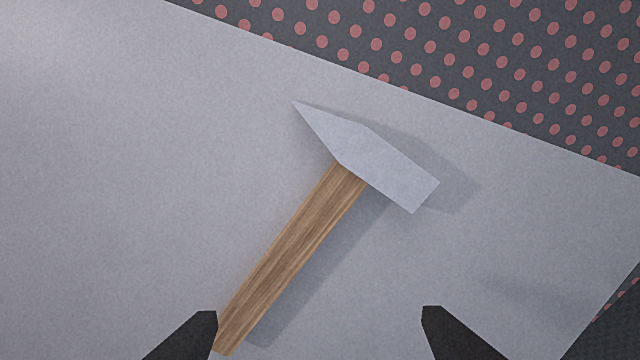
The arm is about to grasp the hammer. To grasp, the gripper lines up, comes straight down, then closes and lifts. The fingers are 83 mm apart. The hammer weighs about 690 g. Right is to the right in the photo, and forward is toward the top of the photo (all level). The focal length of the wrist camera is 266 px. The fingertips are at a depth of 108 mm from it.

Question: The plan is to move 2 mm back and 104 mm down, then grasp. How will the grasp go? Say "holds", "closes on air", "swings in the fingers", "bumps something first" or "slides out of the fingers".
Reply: swings in the fingers

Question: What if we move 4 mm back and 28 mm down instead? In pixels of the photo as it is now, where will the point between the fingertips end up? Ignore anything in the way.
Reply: (319, 279)
